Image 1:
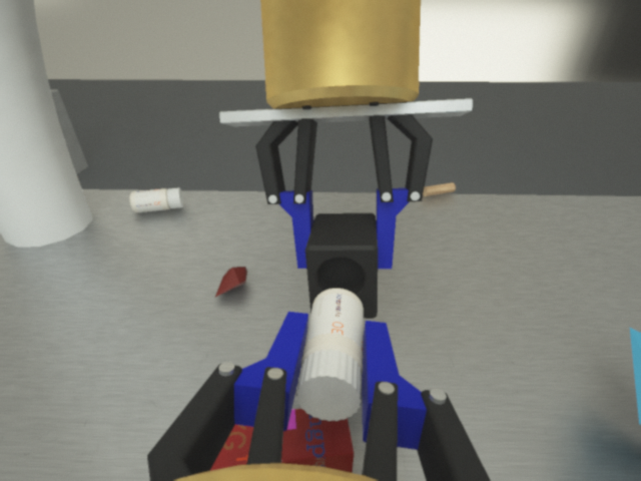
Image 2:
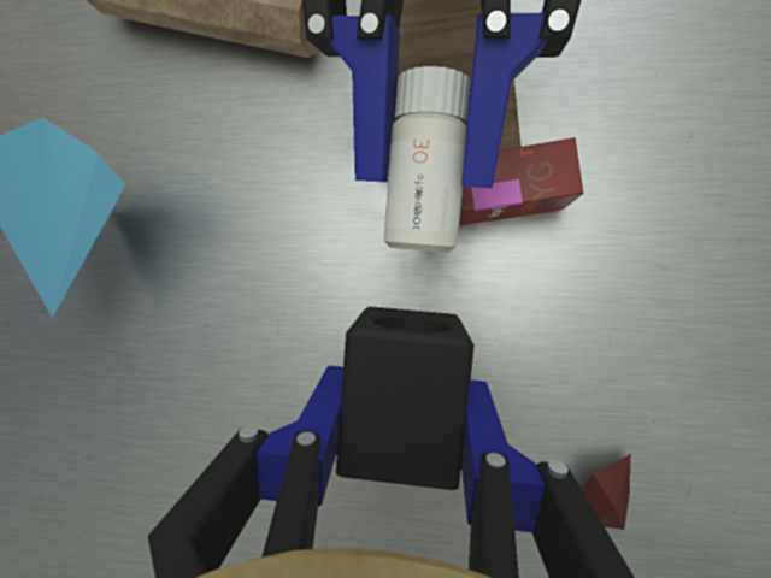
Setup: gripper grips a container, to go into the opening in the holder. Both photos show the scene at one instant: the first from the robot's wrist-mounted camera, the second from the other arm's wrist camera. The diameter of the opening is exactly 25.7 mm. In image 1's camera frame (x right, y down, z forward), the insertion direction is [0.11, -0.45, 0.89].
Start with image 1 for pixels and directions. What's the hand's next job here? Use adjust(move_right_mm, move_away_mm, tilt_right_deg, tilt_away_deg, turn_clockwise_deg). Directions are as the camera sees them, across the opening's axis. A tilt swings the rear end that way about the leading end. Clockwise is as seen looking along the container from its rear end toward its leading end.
adjust(0.0, -0.2, 0, 0, 0)
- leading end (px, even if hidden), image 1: (338,306)
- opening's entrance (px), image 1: (340,278)
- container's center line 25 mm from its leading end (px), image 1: (334,344)
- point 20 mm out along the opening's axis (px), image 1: (338,301)
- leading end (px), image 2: (419,249)
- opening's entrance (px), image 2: (412,322)
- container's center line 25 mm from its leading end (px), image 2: (426,169)
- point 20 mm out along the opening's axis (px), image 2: (418,261)
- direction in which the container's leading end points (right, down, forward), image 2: [-0.08, 0.99, 0.12]
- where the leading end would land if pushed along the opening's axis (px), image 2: (412,322)
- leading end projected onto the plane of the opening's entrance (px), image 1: (340,279)
